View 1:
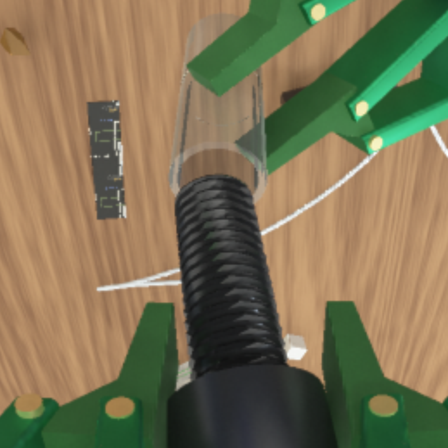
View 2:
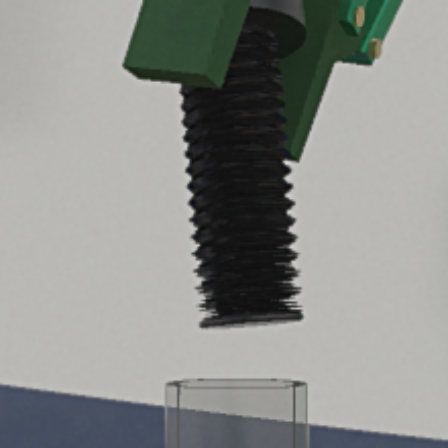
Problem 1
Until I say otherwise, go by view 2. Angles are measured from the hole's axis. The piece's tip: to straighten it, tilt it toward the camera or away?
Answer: Toward, by 7°.

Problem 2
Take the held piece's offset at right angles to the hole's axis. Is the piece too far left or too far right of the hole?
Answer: right

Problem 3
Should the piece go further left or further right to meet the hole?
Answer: left

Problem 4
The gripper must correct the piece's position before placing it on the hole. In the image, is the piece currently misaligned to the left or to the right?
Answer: To the right

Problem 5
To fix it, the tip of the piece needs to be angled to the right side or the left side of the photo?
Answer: It needs to be angled to the left side.
